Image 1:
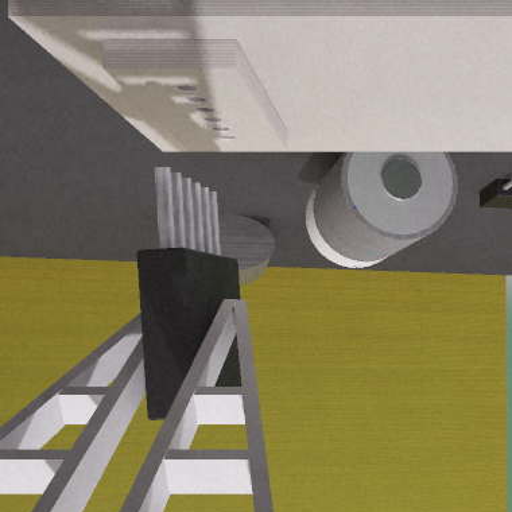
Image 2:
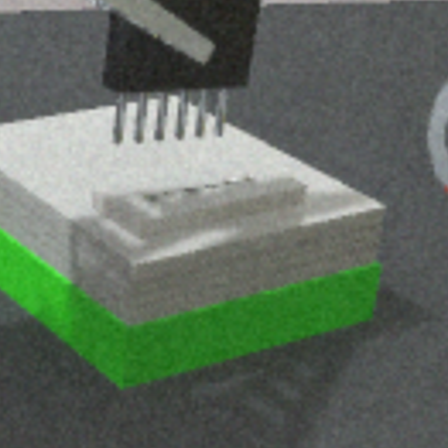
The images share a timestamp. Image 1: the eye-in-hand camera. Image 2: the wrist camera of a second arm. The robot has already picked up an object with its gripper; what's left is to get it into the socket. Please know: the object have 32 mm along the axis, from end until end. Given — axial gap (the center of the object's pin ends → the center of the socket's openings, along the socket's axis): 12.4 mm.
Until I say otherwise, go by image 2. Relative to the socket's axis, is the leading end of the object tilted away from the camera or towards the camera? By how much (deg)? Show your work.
If it were straight, the object would be seen about 70° from end-on
It's seen about 75° from end-on
Its back end leans 75 - 70 = 5° away from the camera, so its leading end points towards the camera
So: Towards, 5°
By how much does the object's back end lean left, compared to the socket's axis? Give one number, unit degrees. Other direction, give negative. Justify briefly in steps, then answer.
Leading end at (168,139)
20 mm back along its center line: (182,39)
If it were straight, that would be at (178,41)
The difference has a component of 3.6 px right
At about 5.17 px/mm, that's 3.6 / 5.17 = 0.7 mm
Its back end leans asin(0.7 / 20) = 2° that way, so its leading end points left
So: -2
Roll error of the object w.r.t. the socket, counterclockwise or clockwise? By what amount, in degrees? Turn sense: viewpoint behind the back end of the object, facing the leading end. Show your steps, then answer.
Across its leading end, its midline runs from (114,143) to (220,135)
Matched to the socket, that would run from (114,143) to (220,135)
So it's rolled about 0°
So: 0°
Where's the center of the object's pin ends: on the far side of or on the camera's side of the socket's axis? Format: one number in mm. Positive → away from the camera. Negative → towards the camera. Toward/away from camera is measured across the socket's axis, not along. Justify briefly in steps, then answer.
Image 2: leading end at (168,139), socket at (201,187)
Image 1: leading end at (188,181), socket at (209,116)
Let g be the gap along the axis, d the offset away from image 2's camera, and s the offset to the right in image 2
s ≈ -7.7 mm
In image 2 it looks 9.0 mm out along the axis: 0.92 g + 0.38 d + 0.01 s = 9.0
In image 1 it looks -2.7 mm across the axis (right is positive): 0.91 d - 0.42 s = -2.7
Solving: g = 12.6 mm, d = -6.5 mm
So: -6.5
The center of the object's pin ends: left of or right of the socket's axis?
Left
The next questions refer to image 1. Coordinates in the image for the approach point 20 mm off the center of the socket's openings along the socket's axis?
(206,244)
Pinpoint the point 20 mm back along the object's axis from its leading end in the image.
(197,321)
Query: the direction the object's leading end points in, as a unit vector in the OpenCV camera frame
[-0.06, -1.00, -0.02]
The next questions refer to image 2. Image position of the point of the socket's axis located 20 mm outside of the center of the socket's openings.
(212,95)
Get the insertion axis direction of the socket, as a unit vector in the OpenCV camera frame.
[-0.04, 0.86, 0.50]
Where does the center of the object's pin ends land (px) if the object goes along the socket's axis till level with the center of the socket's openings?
(162,196)
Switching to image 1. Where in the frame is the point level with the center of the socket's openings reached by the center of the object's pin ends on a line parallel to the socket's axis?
(190,95)
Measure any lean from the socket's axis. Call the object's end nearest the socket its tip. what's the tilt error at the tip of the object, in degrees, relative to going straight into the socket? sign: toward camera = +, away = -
+4°
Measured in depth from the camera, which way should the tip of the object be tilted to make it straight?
Away from the camera
